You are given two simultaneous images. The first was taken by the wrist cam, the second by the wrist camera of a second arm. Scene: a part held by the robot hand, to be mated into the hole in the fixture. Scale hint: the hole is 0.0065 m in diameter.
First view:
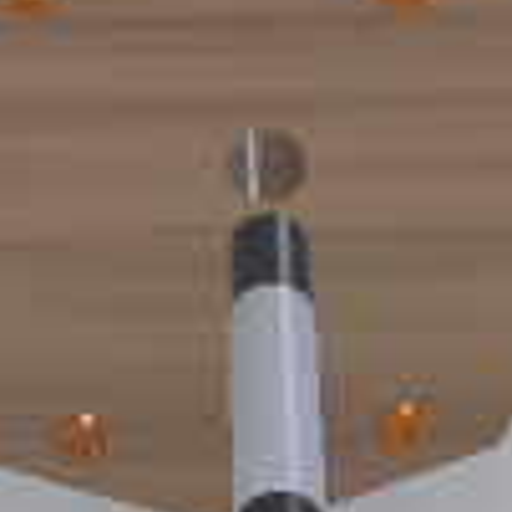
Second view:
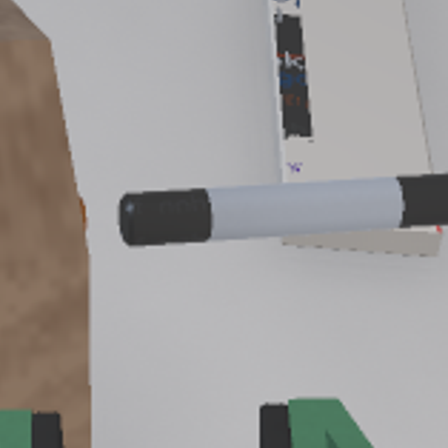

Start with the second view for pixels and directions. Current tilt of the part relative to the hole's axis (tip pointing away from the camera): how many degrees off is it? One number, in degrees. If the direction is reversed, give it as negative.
0
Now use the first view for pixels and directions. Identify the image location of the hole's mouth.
[266, 166]
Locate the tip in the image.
[269, 245]
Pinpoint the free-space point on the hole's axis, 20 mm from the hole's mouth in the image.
[272, 315]
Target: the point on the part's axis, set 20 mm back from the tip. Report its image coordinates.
[275, 406]
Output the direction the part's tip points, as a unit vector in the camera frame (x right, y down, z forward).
[-0.06, -0.74, 0.67]
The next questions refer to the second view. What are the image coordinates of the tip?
[123, 220]
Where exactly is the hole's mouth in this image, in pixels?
[29, 226]
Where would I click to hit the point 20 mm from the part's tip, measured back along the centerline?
[289, 209]
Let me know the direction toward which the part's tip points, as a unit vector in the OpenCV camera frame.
[-0.96, 0.09, -0.28]
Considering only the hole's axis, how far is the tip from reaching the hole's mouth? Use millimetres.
10.9 mm
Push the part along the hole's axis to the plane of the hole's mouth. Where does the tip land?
[29, 226]
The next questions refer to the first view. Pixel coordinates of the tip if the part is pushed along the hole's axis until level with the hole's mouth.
[266, 166]
